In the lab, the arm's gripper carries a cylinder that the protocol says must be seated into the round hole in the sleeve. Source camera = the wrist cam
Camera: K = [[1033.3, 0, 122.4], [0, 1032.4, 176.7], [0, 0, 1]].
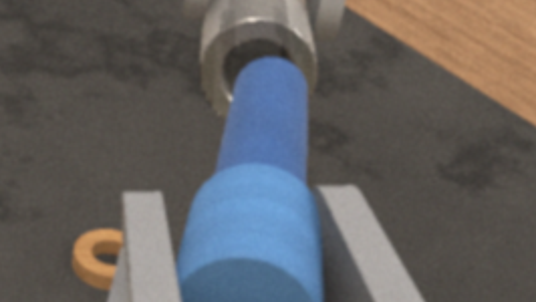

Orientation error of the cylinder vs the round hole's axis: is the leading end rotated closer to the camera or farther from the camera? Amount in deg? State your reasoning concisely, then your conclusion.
If it were straight, the cylinder would be seen about 23° from end-on
It's seen about 18° from end-on
Its back end leans 23 - 18 = 5° closer to the camera, so its leading end points farther from the camera
Answer: farther, 5°

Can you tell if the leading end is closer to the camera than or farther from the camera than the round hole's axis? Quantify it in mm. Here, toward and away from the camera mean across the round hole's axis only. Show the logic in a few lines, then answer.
Leading end at [270, 92], round hole at [257, 74]
Gap along the axis ≈ 8.3 mm
Pushed straight in, it lands at [269, 75]
Its miss has a component of 1.7 px farther from the camera
Scale that way ≈ 4.92 px/mm
Offset = 1.7 / 4.92 = 0.3 mm
Answer: farther, 0.3 mm

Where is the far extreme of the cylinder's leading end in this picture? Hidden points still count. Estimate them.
[272, 126]

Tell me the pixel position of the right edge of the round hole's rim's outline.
[294, 71]

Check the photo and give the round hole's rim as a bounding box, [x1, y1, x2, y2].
[221, 40, 294, 107]

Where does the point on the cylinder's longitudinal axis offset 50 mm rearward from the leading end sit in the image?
[257, 203]

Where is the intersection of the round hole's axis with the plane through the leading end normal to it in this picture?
[258, 91]
